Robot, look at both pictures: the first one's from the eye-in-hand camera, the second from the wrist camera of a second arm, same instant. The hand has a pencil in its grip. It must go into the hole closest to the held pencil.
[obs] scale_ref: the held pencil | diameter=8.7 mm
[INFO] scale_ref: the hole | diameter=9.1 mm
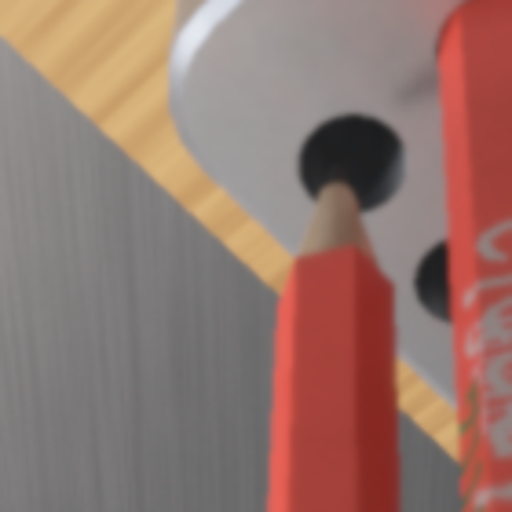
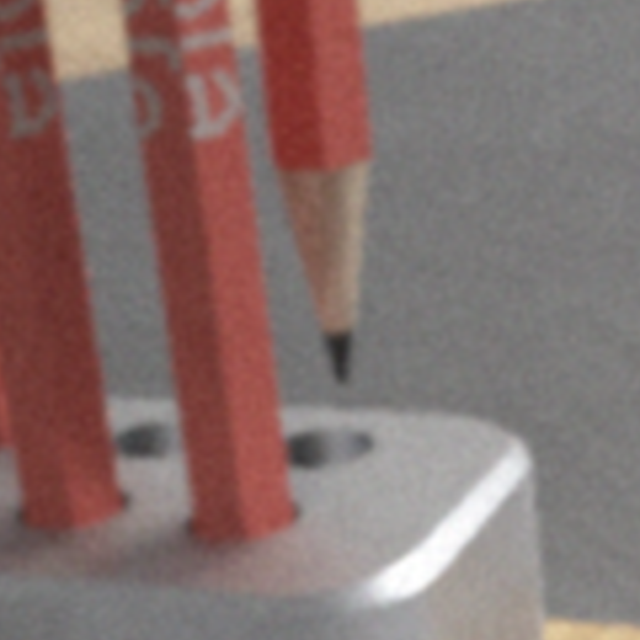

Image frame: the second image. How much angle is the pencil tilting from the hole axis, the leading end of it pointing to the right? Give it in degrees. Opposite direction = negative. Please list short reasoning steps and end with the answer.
Leading end at (342, 381)
20 mm back along its center line: (318, 139)
If it were straight, that would be at (314, 137)
The difference has a component of 3.8 px to the right
At about 13.03 px/mm, that's 3.8 / 13.03 = 0.3 mm
Its back end leans asin(0.3 / 20) = 1° that way, so its leading end points to the left
=> -1
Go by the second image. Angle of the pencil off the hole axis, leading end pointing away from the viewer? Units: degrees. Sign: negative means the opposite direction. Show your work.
Leading end at (342, 381)
20 mm back along its center line: (318, 139)
If it were straight, that would be at (314, 137)
The difference has a component of 2.6 px toward the viewer
At about 3.09 px/mm, that's 2.6 / 3.09 = 0.8 mm
Its back end leans asin(0.8 / 20) = 2° that way, so its leading end points away from the viewer
=> +2
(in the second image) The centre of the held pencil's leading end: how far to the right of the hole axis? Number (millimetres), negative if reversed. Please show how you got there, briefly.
Leading end at (342, 381), hole at (320, 447)
Gap along the axis ≈ 6.5 mm
Pushed straight in, it lands at (351, 456)
Its miss has a component of 29.7 px to the right
Scale that way ≈ 12.3 px/mm
Offset = 29.7 / 12.3 = 2.4 mm
=> +2.4
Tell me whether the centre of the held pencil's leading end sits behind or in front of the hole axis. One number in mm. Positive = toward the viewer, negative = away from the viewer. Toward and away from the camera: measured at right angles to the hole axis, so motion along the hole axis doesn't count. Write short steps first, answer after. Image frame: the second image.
The second image: leading end at (342, 381), hole at (320, 447)
The first image: leading end at (336, 169), hole at (352, 165)
Let g be the gap along the axis, d the offset away from the second image's camera, and s the offset to the right in the second image
s ≈ 2.4 mm
In the second image it looks 5.1 mm out along the axis: 0.94 g + 0.35 d = 5.1
In the first image it looks 0.3 mm out along the axis: 0.5 g + 0.8 d - 0.33 s = 0.3
Solving: g = 6.4 mm, d = -2.6 mm
=> +2.6
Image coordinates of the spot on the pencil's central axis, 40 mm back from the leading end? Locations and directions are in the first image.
(334, 469)
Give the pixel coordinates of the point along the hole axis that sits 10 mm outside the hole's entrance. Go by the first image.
(352, 232)
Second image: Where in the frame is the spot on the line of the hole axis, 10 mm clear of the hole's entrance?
(306, 332)
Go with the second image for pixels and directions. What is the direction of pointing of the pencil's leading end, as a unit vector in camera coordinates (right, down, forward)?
[0.06, 0.91, 0.41]
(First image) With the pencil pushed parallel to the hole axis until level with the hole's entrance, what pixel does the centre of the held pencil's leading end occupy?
(337, 126)
